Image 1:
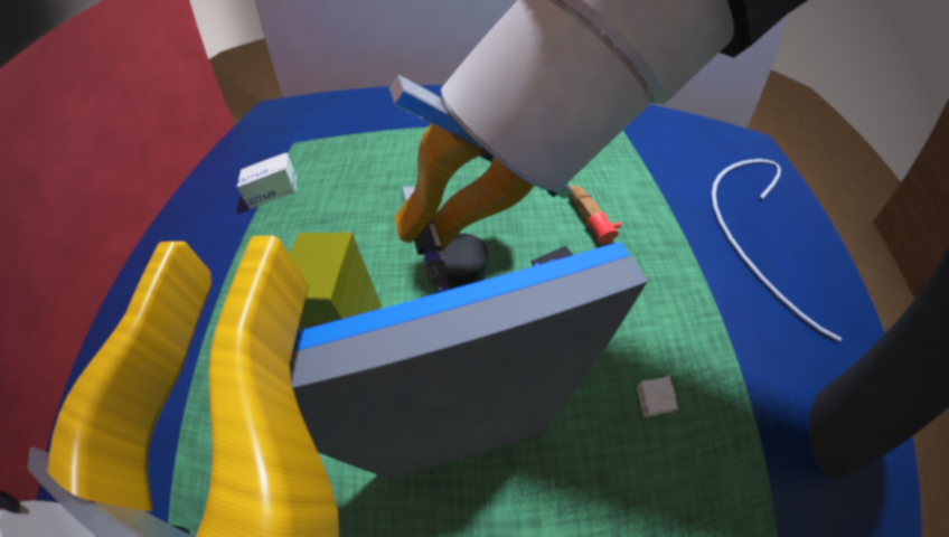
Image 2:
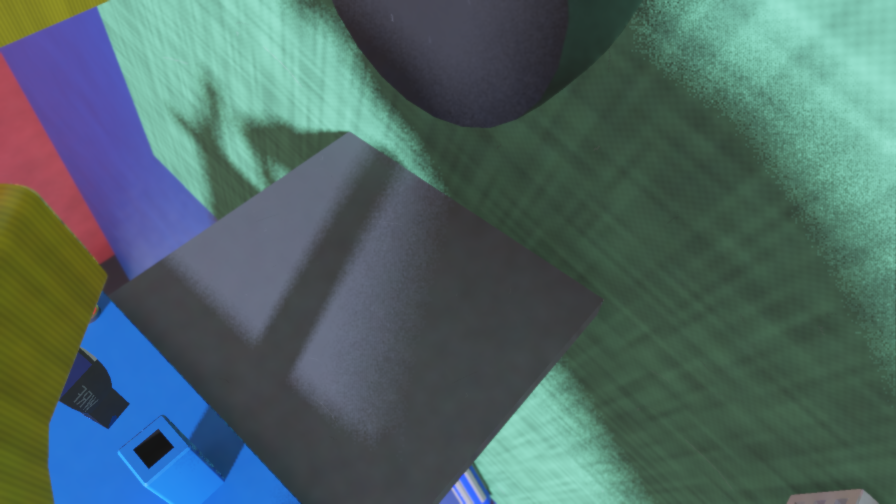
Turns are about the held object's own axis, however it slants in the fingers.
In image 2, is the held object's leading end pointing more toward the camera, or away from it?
Away

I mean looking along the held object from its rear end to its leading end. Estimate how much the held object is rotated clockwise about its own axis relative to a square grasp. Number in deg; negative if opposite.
26

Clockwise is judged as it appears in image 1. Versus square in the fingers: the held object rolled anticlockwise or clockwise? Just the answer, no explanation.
Anticlockwise

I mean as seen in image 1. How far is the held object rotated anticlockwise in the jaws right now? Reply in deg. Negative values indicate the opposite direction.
26
